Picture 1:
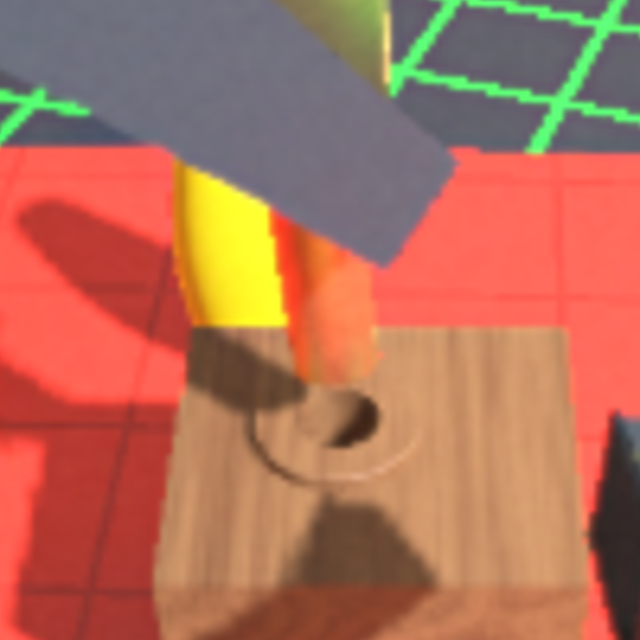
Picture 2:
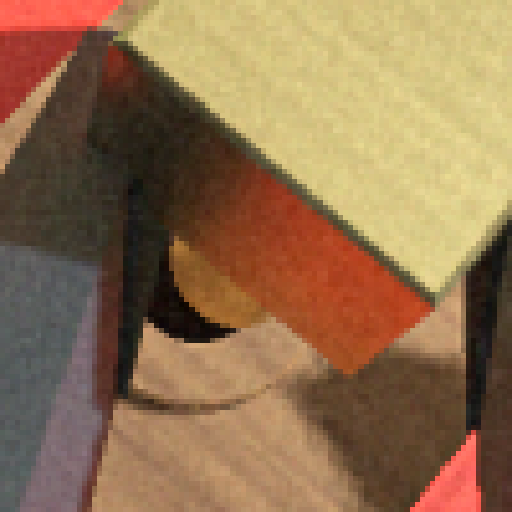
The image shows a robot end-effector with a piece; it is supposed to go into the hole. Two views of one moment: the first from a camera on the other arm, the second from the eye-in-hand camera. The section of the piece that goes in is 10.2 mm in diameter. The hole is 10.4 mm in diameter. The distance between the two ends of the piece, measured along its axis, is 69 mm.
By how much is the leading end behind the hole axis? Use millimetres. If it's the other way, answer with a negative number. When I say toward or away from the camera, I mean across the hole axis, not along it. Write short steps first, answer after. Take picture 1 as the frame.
Picture 1: leading end at [336, 365], hole at [338, 418]
Picture 2: leading end at [238, 262], hole at [197, 279]
Let g be the gap along the axis, d the offset away from picture 1's camera, and s the offset to the right in picture 1
s ≈ 0.2 mm
In picture 1 it looks 6.2 mm out along the axis: 0.73 g + 0.69 d = 6.2
In picture 2 it looks 1.9 mm across the axis (right is positive): -1.0 d + 0.08 s = 1.9
Solving: g = 10.3 mm, d = -1.9 mm
Answer: -1.9

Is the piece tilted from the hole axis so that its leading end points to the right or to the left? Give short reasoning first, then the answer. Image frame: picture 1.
Leading end at [336, 365]
10 mm back along its center line: [326, 299]
If it were straight, that would be at [333, 298]
The difference has a component of 6.7 px to the left
At about 8.89 px/mm, that's 6.7 / 8.89 = 0.8 mm
Its rear end leans asin(0.8 / 10) = 5° that way, so its leading end points to the right
Answer: right
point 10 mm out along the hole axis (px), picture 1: [334, 356]
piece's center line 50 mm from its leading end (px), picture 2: [342, 111]
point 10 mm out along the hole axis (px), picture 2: [216, 250]
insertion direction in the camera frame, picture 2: [-0.28, 0.26, 0.92]
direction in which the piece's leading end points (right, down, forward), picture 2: [-0.24, 0.20, 0.95]
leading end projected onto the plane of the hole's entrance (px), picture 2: [217, 291]
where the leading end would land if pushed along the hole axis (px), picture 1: [339, 429]
